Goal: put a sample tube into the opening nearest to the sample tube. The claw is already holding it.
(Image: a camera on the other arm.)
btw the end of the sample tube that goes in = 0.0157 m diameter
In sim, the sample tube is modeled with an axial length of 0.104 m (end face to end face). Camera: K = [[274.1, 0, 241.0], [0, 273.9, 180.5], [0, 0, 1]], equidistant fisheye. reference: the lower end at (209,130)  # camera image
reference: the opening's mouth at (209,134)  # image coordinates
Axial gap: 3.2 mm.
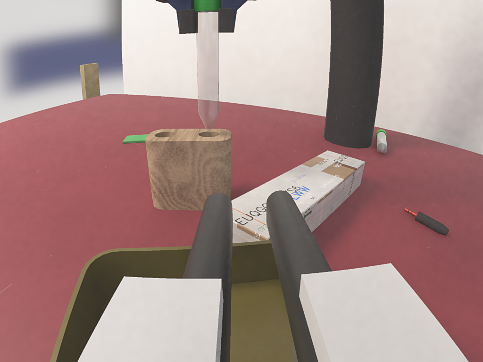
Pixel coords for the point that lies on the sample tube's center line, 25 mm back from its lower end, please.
(208,99)
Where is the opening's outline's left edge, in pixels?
(198,134)
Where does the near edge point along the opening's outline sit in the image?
(209,137)
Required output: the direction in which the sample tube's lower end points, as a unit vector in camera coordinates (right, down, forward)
[-0.02, 0.85, 0.52]
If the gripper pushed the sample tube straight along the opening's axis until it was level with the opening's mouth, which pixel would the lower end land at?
(209,134)
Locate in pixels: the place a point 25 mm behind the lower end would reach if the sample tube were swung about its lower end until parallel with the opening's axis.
(209,98)
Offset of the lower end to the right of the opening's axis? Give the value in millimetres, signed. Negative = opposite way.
0.3
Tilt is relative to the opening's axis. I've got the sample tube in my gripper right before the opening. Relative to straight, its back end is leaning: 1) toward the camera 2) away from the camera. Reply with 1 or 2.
1
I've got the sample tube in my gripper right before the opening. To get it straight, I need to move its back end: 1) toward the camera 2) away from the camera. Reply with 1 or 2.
2
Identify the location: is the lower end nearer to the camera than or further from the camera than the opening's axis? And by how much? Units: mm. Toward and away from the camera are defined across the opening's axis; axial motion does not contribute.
Can't tell exactly from this view: somewhere between 4.0 mm nearer and 8.0 mm further. A closer look or another angle would help.
